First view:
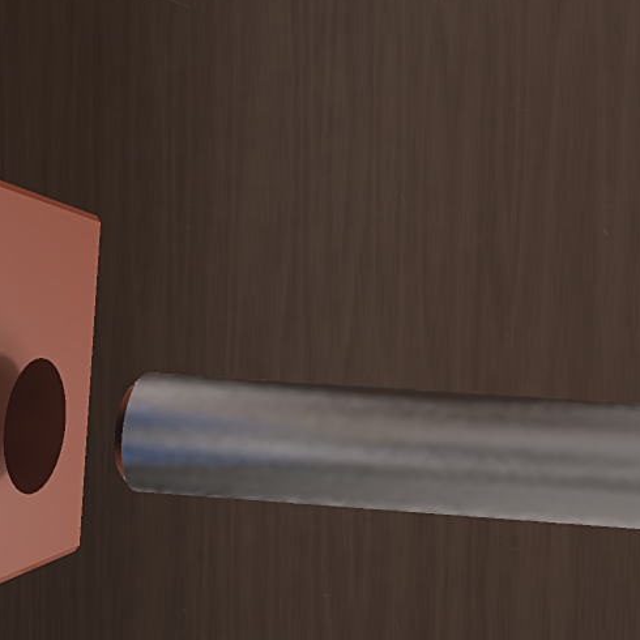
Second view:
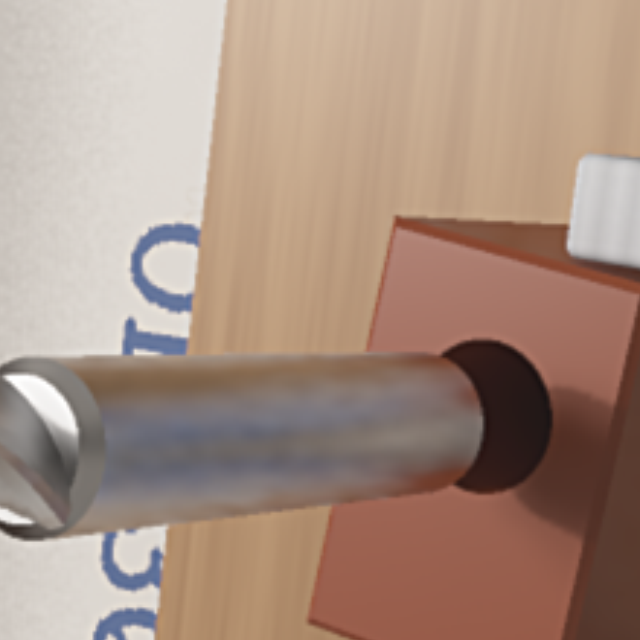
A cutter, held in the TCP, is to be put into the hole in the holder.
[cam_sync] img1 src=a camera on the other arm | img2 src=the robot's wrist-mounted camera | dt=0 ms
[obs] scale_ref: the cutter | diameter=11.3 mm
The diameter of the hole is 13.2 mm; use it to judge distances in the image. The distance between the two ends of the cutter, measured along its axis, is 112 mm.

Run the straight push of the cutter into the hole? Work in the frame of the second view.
Yes. It's lined up and straight, so push it straight in.
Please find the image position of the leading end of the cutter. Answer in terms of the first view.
(132, 430)
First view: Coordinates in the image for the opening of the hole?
(36, 425)
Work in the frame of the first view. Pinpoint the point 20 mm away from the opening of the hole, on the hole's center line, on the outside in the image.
(236, 434)
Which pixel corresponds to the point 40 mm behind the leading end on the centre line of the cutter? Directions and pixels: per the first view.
(551, 459)
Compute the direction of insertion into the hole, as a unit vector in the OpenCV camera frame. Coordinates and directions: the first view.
[-0.99, -0.03, 0.11]
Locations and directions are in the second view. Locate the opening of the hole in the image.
(482, 416)
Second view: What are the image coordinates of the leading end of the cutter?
(427, 422)
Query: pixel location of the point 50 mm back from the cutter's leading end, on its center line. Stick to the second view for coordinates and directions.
(25, 448)
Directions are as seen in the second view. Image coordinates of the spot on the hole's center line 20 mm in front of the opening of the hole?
(360, 430)
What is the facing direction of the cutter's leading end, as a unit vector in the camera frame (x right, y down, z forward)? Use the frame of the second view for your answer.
[0.47, 0.04, 0.88]
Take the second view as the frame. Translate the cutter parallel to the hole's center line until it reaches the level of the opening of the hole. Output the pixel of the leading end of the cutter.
(483, 415)
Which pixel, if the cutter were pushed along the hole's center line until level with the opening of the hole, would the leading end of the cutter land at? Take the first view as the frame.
(36, 426)
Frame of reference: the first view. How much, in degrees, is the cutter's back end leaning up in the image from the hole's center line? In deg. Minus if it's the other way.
-1
